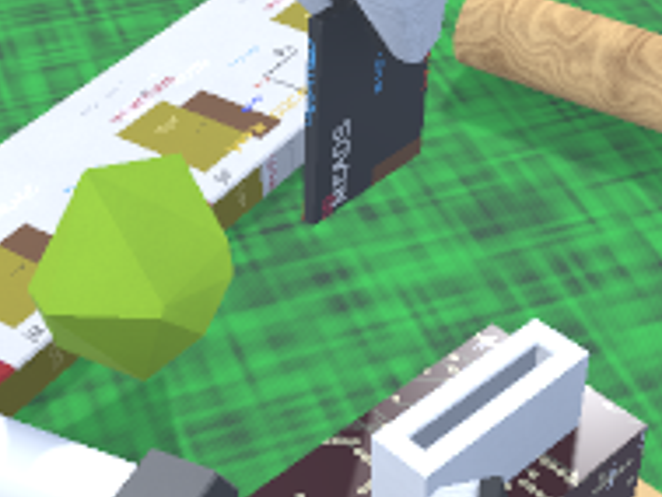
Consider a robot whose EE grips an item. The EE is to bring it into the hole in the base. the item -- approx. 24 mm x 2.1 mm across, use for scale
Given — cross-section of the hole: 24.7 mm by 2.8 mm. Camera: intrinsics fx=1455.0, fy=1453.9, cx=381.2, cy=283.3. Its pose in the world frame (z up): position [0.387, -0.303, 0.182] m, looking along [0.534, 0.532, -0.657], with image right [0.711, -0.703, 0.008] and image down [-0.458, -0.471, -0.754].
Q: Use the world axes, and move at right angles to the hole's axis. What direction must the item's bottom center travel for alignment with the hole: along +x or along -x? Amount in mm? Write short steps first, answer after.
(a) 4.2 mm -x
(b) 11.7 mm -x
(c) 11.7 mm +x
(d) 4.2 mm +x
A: Move right ≈ 17.2 mm, along [0.68, -0.73, 0.00]
Move to the far side ≈ -32.1 mm, along [0.73, 0.68, 0.00]
x: 17.2 × 0.68 + -32.1 × 0.73 = -11.7 mm
So: b
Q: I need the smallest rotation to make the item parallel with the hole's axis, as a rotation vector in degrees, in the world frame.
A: [-2, -3, 0]
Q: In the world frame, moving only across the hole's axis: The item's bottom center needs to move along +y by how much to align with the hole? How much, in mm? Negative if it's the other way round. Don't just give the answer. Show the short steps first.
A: Move right ≈ 17.2 mm, along [0.68, -0.73, 0.00]
Move to the far side ≈ -32.1 mm, along [0.73, 0.68, 0.00]
y: 17.2 × -0.73 + -32.1 × 0.68 = -34.4 mm
So: -34.4
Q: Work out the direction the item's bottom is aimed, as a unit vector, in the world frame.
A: [-0.05, 0.03, -1.00]
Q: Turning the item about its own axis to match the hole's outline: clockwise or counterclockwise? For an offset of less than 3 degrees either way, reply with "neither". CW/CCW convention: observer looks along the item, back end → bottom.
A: clockwise
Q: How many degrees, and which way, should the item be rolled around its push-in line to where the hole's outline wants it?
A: 6° clockwise.
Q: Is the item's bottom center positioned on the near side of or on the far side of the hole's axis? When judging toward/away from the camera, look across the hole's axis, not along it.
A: far side
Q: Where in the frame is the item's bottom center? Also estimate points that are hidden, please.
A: (363, 186)
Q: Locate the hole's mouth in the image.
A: (483, 393)
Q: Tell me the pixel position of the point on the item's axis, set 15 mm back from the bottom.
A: (369, 97)
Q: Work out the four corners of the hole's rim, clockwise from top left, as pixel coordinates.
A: (408, 436), (537, 342), (553, 352), (424, 448)
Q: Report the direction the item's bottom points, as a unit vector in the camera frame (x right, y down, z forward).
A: [-0.06, 0.76, 0.64]
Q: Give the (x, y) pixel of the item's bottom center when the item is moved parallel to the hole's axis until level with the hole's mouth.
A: (363, 232)
